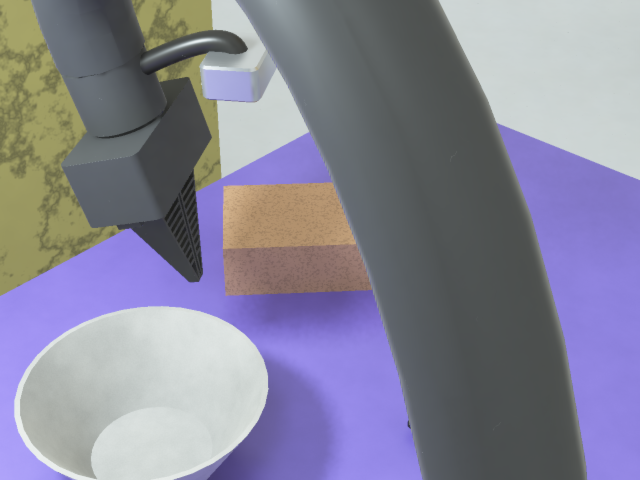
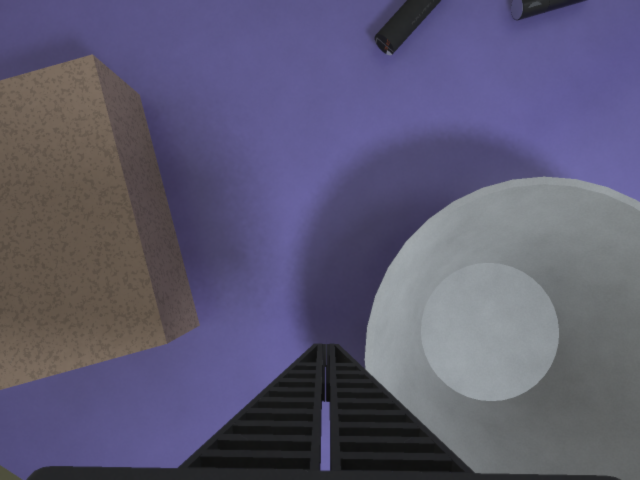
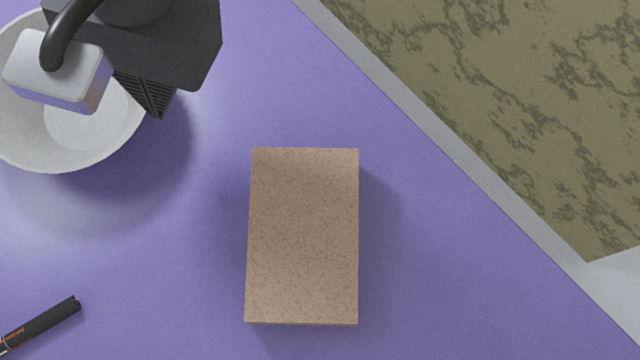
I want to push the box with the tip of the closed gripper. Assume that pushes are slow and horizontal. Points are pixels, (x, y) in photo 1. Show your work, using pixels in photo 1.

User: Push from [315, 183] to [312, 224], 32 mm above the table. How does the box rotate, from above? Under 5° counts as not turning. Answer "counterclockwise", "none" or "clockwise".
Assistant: Center of mass: [311, 236]
The line of the push goes through the center of mass.
That leaves almost no lever to turn it.
Answer: none
